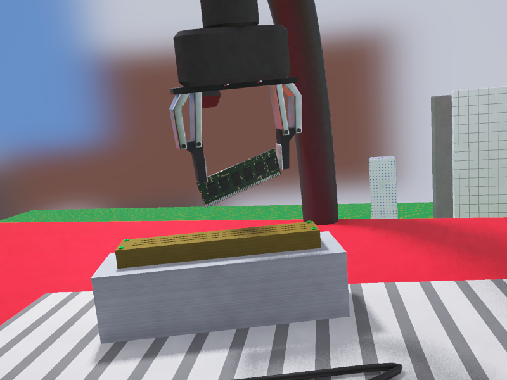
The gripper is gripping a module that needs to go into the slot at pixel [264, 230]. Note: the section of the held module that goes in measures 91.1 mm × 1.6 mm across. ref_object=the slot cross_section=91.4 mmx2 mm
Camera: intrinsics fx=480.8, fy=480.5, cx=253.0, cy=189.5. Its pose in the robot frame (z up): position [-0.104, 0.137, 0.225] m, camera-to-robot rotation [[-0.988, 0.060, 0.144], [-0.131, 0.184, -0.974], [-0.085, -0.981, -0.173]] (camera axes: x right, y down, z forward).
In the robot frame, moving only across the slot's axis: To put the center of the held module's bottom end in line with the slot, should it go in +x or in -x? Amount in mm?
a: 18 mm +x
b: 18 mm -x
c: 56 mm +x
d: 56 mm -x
b
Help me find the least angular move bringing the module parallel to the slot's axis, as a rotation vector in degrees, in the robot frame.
[20, -7, 0]
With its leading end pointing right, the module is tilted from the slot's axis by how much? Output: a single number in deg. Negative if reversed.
10
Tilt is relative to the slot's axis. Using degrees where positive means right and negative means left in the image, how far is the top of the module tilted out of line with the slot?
-10°
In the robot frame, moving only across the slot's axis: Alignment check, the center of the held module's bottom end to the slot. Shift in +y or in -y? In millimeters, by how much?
Hard to tell from this view: probably between 15 mm -y and 1 mm +y. A closer look or another angle would help.
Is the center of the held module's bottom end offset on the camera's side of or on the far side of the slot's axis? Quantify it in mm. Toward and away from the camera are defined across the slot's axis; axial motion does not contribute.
Hard to tell from this view: somewhere between 12 mm to the camera's side and 6 mm to the far side. A closer look or another angle would help.
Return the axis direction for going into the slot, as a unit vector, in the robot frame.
[0.00, 0.00, -1.00]
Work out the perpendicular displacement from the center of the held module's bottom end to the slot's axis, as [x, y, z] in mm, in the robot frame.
[-17.8, -5.0, 0.0]
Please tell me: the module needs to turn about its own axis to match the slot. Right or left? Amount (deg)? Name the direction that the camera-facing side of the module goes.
18° left
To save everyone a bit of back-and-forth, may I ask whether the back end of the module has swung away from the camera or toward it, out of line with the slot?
Toward
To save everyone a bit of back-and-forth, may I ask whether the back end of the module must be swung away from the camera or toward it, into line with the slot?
Away
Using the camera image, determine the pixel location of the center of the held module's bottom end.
[244, 190]
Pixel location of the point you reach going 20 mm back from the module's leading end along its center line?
[239, 174]
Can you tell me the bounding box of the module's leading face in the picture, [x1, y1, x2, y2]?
[207, 174, 279, 207]
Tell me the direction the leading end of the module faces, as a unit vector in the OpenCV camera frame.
[0.24, 0.84, 0.48]
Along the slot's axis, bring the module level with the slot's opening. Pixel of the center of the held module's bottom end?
[247, 232]
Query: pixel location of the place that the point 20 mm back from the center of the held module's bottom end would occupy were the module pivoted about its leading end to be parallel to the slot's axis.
[242, 172]
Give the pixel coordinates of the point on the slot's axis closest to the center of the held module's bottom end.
[261, 188]
